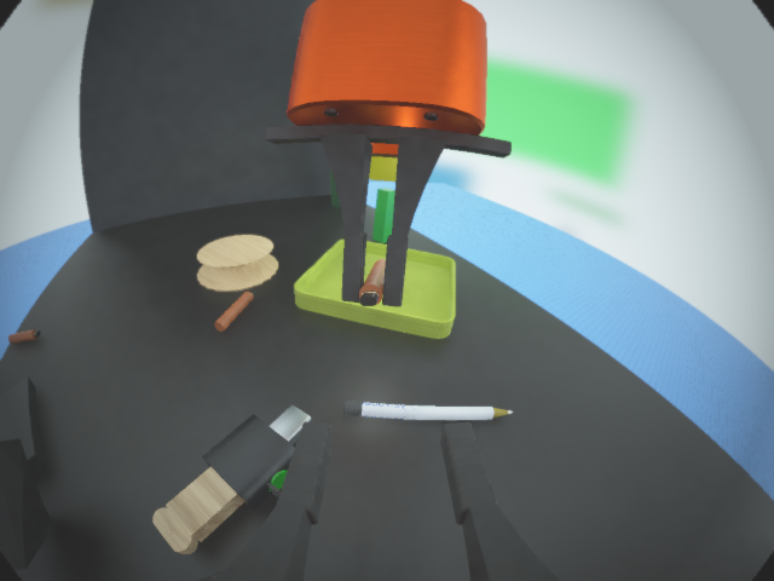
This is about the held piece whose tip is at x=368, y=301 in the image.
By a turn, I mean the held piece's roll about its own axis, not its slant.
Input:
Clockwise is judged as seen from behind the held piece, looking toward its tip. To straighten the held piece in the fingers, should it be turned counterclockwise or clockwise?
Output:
counterclockwise
